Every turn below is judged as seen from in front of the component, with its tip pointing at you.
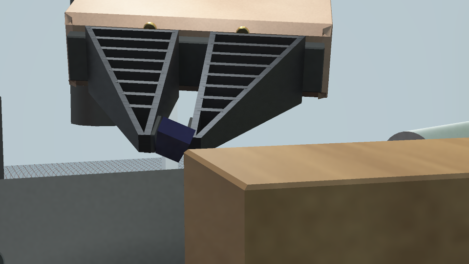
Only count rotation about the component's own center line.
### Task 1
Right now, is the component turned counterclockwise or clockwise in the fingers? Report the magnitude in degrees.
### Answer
Clockwise, 19°
